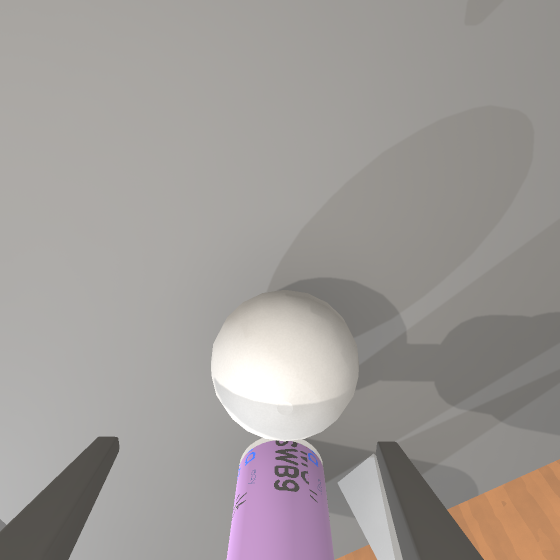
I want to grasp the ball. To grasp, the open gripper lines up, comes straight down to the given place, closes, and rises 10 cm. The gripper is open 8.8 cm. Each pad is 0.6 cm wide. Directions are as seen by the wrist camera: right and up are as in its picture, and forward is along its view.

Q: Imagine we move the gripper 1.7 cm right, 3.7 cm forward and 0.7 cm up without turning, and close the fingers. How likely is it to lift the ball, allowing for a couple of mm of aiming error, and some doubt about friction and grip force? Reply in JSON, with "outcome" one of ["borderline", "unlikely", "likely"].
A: {"outcome": "unlikely"}

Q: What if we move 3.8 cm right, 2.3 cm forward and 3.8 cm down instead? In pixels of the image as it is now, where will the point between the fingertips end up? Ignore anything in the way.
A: [348, 518]

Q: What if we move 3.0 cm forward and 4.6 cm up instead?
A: [253, 305]

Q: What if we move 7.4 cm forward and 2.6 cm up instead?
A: [258, 338]
